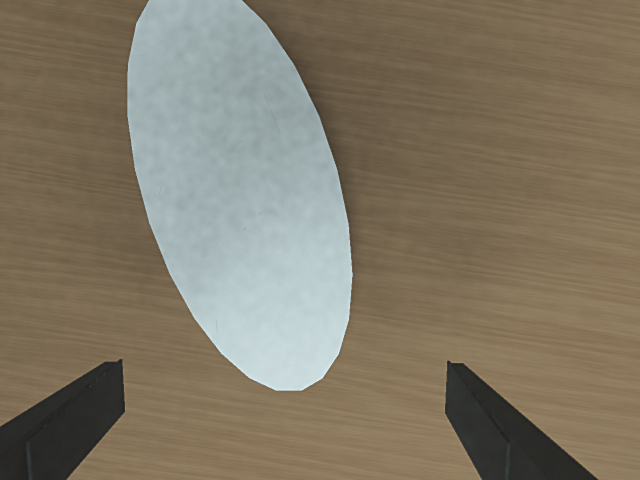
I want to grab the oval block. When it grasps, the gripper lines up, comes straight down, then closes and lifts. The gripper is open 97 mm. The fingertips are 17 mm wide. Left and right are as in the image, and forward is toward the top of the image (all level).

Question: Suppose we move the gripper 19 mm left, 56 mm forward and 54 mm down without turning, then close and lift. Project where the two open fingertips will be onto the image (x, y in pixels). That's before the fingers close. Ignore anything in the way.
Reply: (131, 194) and (366, 195)

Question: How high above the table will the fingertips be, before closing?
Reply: 9 mm

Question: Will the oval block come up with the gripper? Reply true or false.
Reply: true

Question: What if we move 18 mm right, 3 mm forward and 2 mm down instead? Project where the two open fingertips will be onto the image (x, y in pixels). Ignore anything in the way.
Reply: (186, 374) and (504, 376)

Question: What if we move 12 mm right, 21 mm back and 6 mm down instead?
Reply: (172, 437) and (474, 439)

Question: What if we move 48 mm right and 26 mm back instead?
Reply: (284, 465) and (597, 467)

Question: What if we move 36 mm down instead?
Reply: (167, 341) and (417, 342)

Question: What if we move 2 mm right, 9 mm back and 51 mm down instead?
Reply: (185, 348) and (413, 349)

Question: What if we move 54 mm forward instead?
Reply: (112, 204) and (453, 205)

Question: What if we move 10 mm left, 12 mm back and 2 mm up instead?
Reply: (88, 426) and (411, 428)
